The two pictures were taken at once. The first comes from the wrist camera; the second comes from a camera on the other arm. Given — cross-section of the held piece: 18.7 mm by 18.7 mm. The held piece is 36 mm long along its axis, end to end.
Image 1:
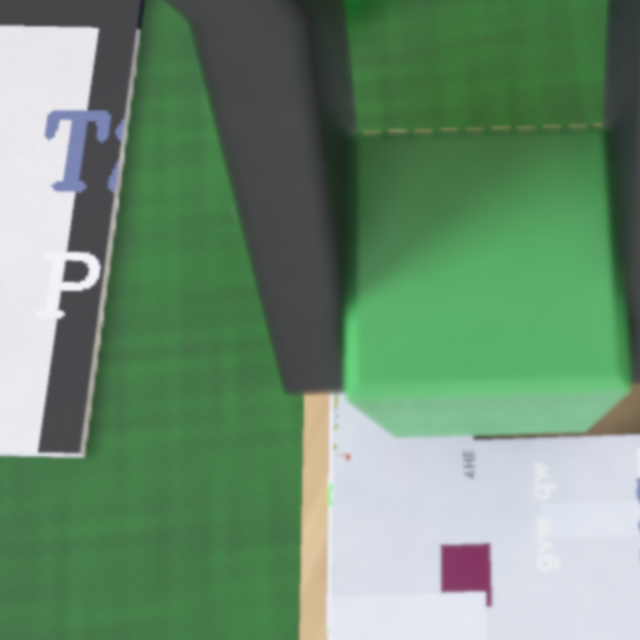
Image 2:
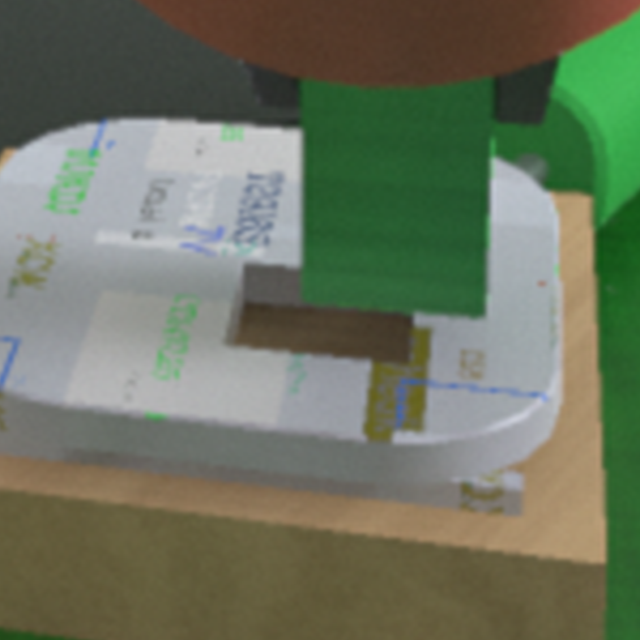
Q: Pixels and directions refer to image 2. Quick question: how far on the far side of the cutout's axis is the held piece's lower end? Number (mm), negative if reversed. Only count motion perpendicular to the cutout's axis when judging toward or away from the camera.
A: -0.3

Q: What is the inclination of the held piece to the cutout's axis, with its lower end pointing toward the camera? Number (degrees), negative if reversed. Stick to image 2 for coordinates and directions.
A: 0.0
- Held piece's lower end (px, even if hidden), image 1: (487, 342)
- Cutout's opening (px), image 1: (559, 346)
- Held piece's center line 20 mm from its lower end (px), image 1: (485, 302)
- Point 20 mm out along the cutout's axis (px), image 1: (574, 310)
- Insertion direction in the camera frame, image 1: [-0.01, 0.27, 0.96]
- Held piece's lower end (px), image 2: (396, 272)
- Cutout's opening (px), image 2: (322, 311)
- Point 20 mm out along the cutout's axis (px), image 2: (323, 143)
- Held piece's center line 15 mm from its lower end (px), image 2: (398, 145)
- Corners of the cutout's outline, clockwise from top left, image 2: (243, 261), (417, 277), (409, 365), (222, 346)
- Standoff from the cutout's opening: 5.4 mm
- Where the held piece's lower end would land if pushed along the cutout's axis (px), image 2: (396, 317)
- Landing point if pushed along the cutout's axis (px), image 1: (487, 350)
